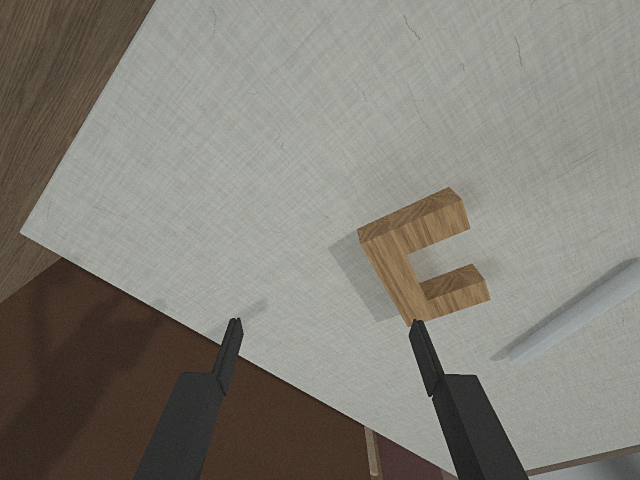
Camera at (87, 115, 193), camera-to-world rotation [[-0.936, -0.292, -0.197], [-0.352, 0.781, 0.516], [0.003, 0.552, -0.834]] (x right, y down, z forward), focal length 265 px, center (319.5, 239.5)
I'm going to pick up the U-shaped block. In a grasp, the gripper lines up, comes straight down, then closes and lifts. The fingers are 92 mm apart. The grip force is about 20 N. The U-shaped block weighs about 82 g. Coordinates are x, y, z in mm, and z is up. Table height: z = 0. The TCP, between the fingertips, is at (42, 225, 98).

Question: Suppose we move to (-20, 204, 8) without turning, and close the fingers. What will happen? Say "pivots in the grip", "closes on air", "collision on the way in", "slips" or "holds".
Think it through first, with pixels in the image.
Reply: Open fingertips: (347, 237) and (456, 239)
Their height above the table: 8 mm
Way in: clear.
The fingers overlap it by 16 mm from their tips.
Width at the pads: 62 mm
Once gripped, the pads press on it about 20° from head-on.
Weight: about 82 g
Center of mass: (418, 268), 40 mm horizontally from the middle of where it's gripped
The pads can hold that.
Answer: holds

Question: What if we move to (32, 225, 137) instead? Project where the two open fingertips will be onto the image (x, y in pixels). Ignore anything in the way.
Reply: (242, 403) and (455, 404)

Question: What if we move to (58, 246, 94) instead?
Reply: (208, 334) and (365, 336)
